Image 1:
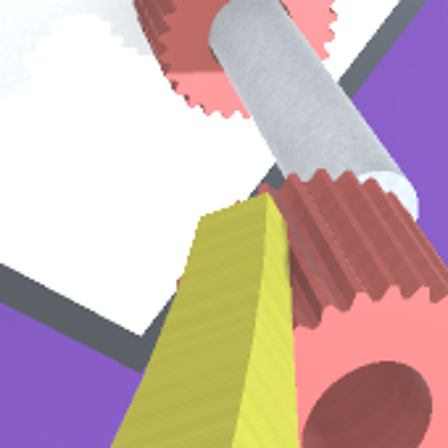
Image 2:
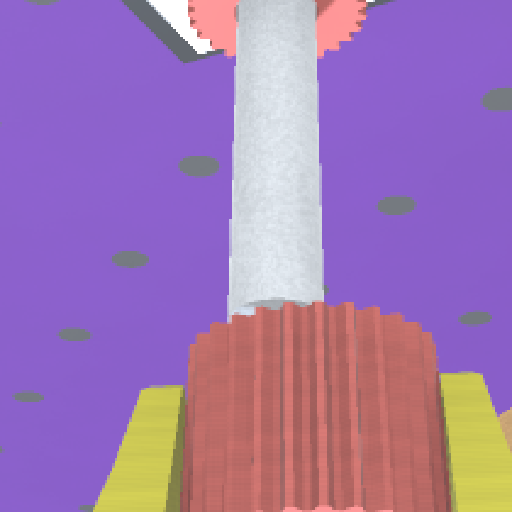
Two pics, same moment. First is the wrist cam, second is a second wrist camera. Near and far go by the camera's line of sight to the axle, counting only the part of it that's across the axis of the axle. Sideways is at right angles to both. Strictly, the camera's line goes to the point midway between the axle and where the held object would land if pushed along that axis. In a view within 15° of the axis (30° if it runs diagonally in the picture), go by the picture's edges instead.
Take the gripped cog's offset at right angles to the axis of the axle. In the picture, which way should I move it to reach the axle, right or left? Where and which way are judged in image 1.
right
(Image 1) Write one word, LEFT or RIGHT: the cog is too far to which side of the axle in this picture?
LEFT
